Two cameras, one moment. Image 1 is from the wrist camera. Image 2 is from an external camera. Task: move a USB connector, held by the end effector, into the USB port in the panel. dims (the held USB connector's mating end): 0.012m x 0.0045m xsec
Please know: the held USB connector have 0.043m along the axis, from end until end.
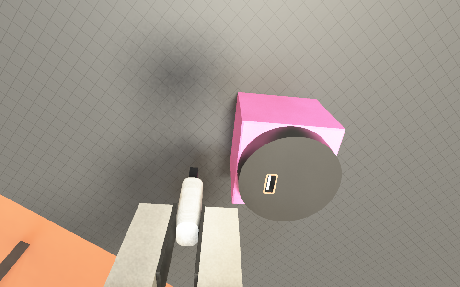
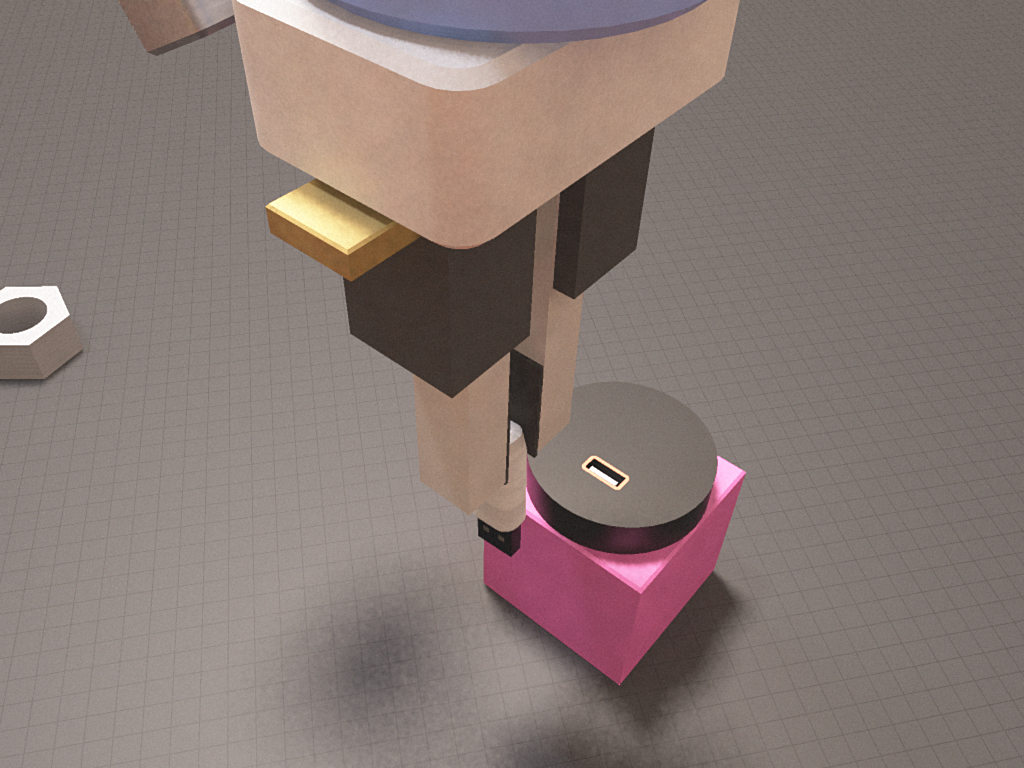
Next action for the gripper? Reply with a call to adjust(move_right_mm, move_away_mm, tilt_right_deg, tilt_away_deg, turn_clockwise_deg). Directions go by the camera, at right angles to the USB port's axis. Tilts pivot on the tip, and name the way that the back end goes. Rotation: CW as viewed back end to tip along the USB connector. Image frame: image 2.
adjust(28.6, 33.6, 2, -4, 1)

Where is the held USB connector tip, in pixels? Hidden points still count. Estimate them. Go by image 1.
(193, 177)

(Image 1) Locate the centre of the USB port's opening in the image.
(270, 183)

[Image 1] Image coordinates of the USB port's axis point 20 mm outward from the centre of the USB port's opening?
(276, 207)

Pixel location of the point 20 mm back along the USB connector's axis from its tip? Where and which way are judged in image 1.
(191, 199)

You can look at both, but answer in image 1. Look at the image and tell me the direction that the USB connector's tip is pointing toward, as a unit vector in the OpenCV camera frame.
[-0.07, -0.40, 0.91]

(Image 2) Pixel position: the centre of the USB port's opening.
(605, 472)

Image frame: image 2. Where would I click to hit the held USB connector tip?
(499, 542)

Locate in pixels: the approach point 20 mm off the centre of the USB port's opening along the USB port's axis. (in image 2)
(612, 428)

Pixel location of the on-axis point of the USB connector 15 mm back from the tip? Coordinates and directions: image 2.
(498, 505)

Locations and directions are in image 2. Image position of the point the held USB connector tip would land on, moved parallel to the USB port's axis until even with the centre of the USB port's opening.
(498, 553)

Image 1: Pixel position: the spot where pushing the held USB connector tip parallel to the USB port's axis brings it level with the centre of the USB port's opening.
(194, 171)
